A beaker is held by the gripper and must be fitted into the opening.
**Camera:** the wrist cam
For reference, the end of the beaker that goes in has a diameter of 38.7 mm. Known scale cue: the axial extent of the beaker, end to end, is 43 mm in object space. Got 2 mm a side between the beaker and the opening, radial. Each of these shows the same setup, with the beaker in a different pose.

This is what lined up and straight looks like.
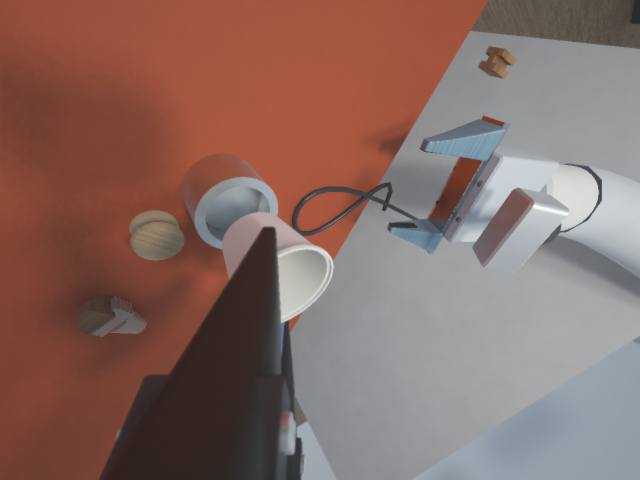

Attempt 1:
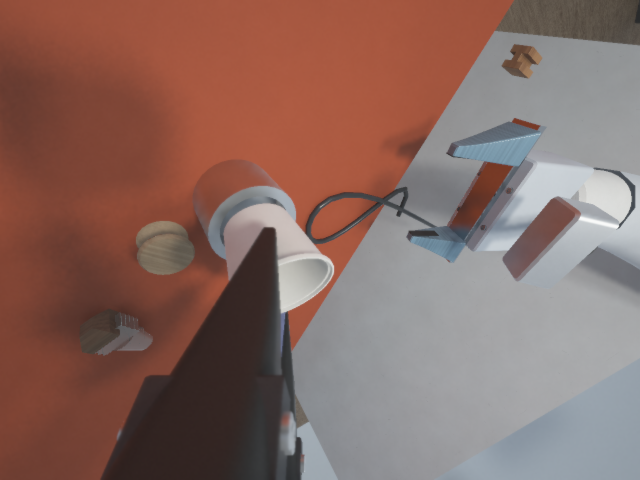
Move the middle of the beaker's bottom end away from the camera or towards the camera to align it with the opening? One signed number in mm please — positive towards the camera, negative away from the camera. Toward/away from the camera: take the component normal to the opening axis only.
-4.2

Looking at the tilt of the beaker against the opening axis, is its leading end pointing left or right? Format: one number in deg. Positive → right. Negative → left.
9

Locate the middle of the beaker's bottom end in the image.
(258, 229)

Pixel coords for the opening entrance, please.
(256, 228)

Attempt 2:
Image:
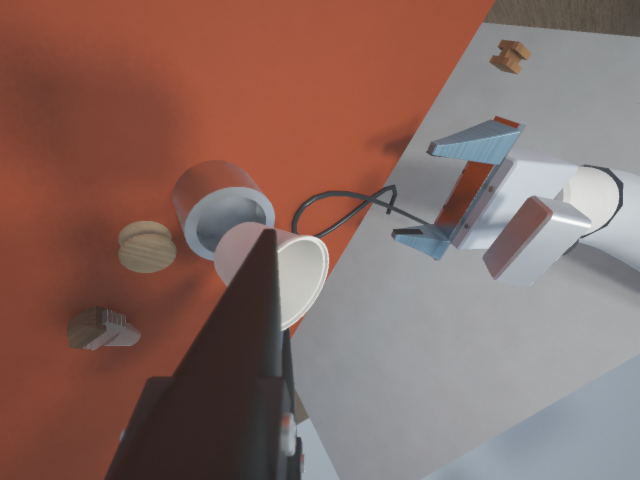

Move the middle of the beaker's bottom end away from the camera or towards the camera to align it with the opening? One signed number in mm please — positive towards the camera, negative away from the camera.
6.2

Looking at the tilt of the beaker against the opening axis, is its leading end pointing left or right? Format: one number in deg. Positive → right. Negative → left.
-18

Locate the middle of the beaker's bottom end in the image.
(244, 252)

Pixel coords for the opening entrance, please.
(233, 227)

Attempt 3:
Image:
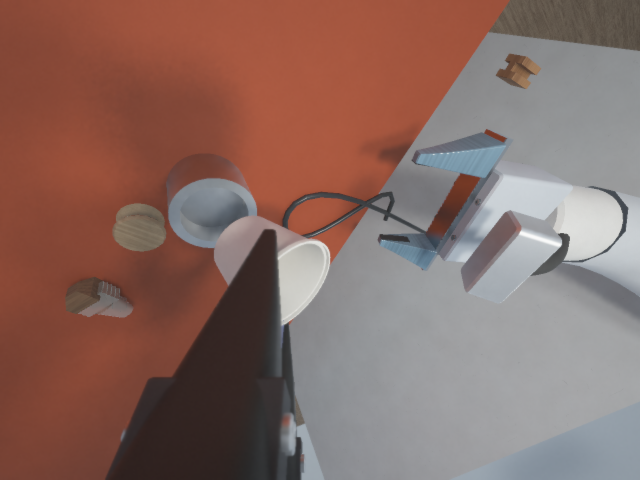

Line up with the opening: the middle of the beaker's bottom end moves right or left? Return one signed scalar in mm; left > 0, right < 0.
11.6

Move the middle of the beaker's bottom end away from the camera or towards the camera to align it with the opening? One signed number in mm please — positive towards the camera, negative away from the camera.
-0.9

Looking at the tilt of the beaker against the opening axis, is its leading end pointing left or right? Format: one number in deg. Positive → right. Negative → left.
-20

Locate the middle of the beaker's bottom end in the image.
(245, 245)

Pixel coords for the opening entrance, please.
(216, 216)
